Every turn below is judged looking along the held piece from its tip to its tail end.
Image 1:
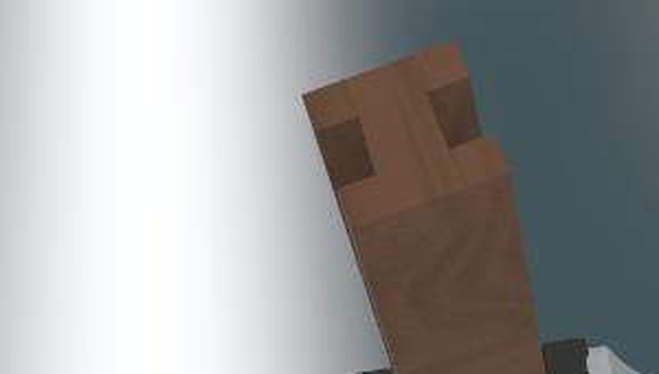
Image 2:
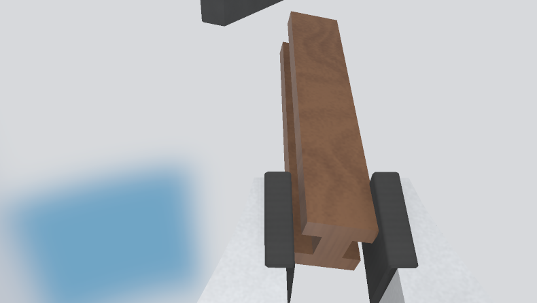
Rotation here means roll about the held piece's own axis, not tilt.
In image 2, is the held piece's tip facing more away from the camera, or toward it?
Away
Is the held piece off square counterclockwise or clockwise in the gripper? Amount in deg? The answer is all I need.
12° counterclockwise
